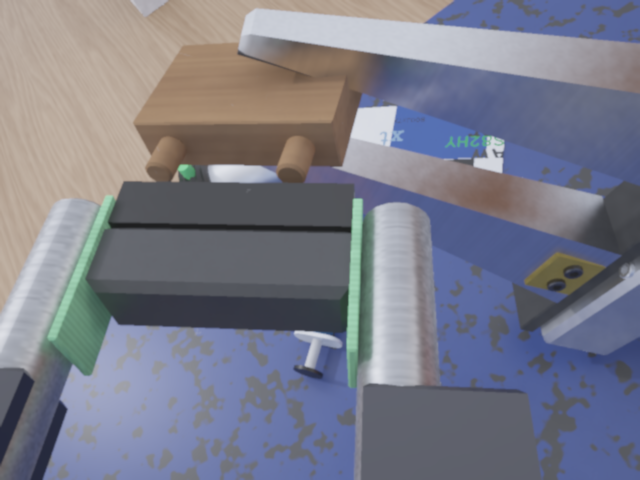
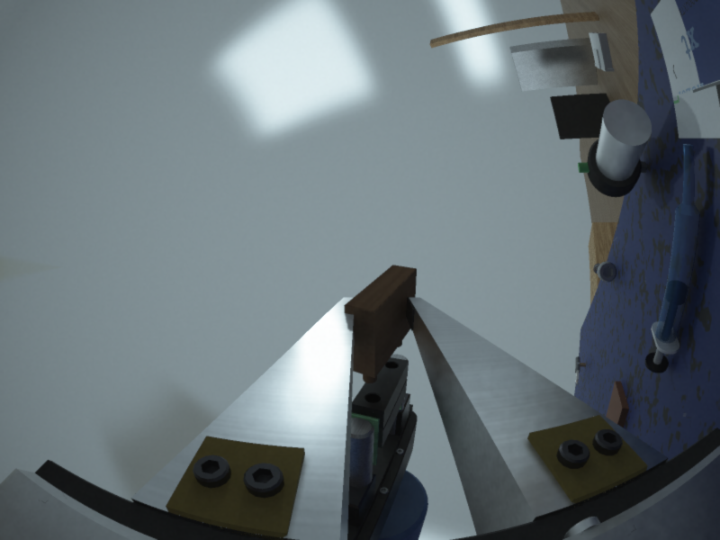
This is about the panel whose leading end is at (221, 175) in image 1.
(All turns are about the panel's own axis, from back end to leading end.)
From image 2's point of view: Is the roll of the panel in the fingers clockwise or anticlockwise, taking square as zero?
Clockwise
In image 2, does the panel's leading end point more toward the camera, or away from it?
Away
